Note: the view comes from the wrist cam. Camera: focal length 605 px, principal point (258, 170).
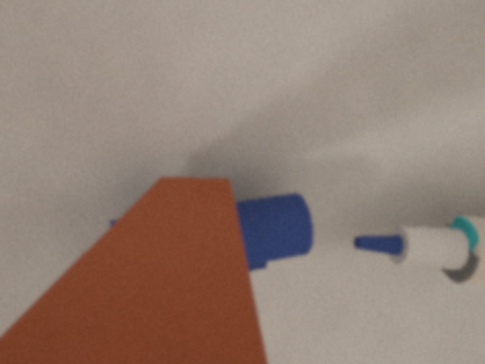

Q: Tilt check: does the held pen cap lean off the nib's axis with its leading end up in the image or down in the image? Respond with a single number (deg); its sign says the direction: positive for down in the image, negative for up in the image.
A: -13

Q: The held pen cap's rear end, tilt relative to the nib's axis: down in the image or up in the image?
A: Down

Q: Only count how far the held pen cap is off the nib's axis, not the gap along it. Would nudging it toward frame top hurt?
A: Yes

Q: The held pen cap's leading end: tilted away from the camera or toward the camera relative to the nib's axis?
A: Toward

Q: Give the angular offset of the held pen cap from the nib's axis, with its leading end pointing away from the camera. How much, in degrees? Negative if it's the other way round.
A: -4

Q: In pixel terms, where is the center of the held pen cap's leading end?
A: (301, 223)

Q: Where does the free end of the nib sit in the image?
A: (356, 242)

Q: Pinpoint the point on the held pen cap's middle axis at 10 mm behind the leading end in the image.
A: (257, 230)

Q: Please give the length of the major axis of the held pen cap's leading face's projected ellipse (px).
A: 63 px

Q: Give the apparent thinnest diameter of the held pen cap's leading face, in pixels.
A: 22 px

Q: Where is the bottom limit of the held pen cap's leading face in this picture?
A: (306, 254)

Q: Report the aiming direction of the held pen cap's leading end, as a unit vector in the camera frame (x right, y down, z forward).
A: [0.95, -0.13, 0.30]

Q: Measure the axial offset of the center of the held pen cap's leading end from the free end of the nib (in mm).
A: 14.8 mm

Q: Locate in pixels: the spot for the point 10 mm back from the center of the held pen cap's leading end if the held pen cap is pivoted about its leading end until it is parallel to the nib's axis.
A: (258, 220)

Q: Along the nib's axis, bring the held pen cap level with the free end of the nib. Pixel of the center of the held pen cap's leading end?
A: (361, 228)
